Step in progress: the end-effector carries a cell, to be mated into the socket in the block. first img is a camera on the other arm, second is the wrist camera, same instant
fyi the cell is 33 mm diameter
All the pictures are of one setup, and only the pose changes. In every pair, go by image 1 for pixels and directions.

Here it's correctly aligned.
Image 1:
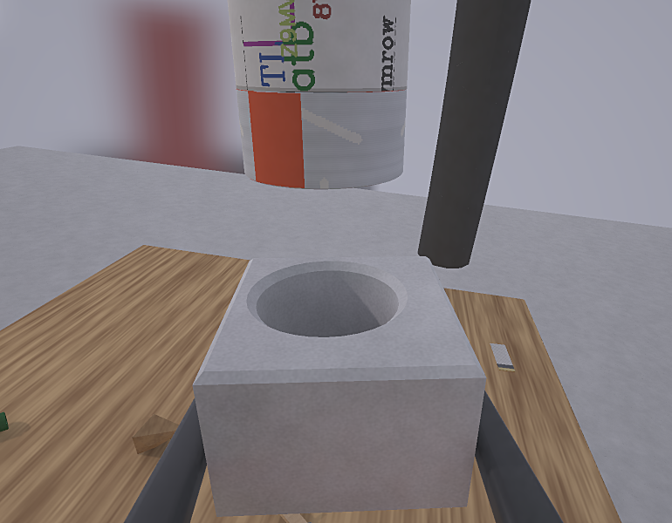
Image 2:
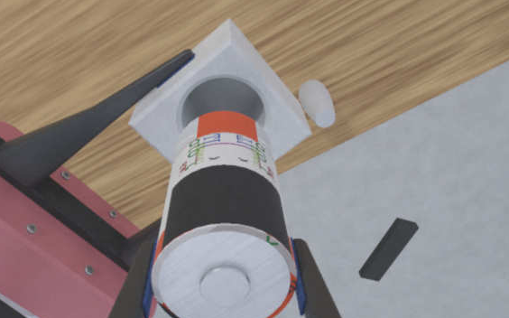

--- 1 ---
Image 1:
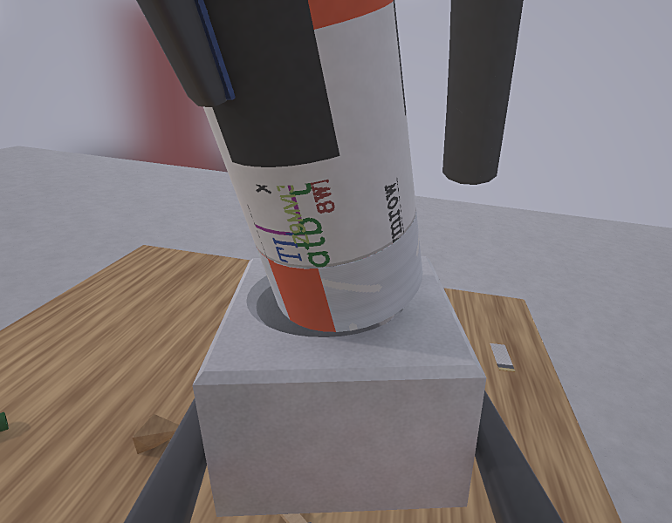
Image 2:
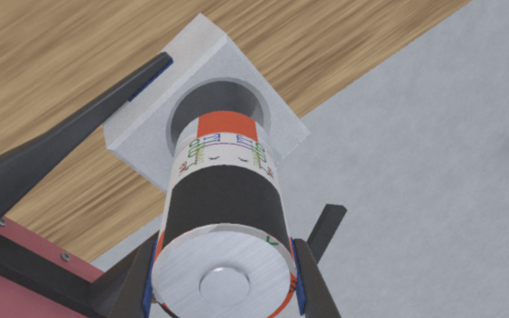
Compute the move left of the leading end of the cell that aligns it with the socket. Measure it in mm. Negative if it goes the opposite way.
4.8
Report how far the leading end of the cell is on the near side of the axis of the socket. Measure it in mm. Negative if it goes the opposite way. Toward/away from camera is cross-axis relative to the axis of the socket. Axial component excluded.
4.8

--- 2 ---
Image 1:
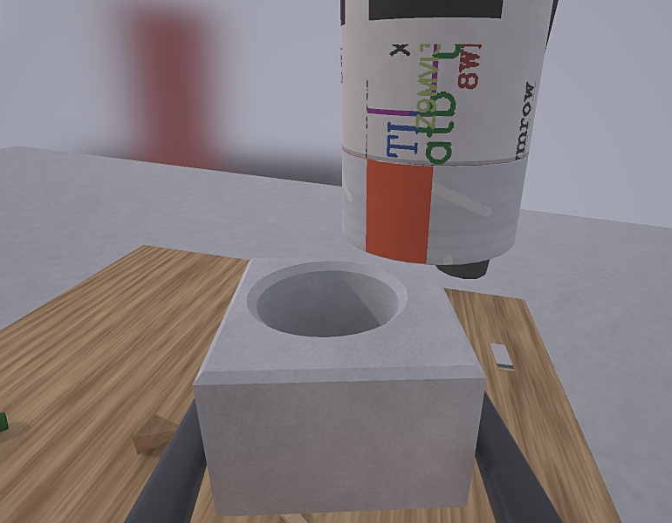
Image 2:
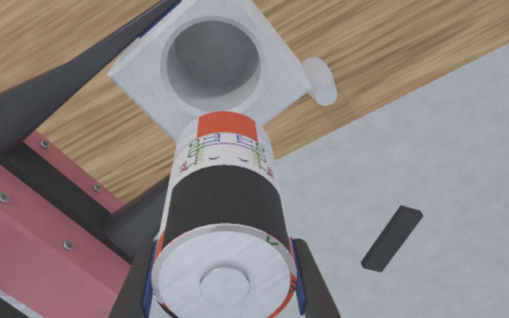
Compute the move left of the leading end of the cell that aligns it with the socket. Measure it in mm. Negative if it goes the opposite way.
21.0
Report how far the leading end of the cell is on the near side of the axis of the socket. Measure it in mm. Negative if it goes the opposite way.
10.9
